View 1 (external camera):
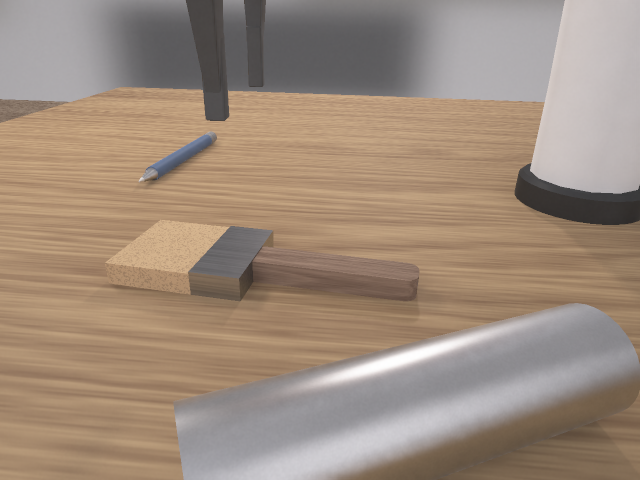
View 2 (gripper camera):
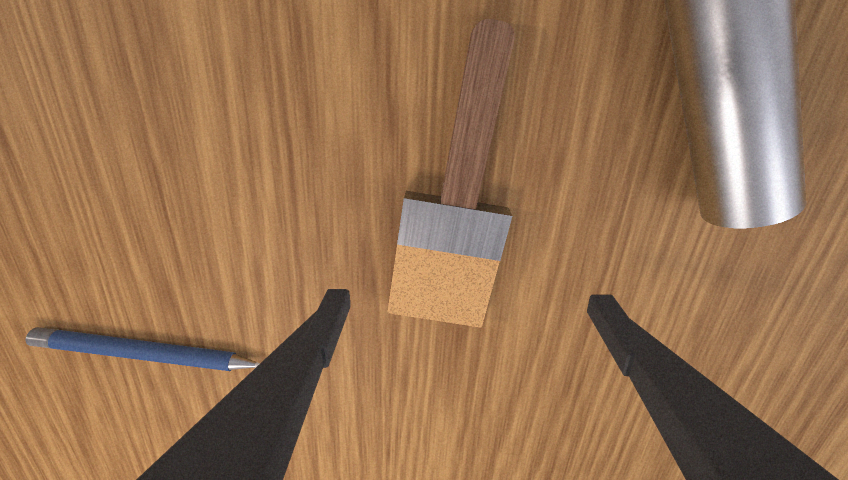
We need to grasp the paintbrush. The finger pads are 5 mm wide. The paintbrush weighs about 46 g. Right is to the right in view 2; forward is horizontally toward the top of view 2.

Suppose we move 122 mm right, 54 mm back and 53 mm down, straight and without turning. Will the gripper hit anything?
No.

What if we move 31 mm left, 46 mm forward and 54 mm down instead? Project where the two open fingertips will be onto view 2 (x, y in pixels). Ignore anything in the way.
(294, 131) and (484, 132)

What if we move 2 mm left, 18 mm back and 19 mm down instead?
(358, 310) and (557, 315)

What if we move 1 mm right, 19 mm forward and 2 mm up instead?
(348, 251) and (604, 255)

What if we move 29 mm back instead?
(356, 365) and (573, 371)
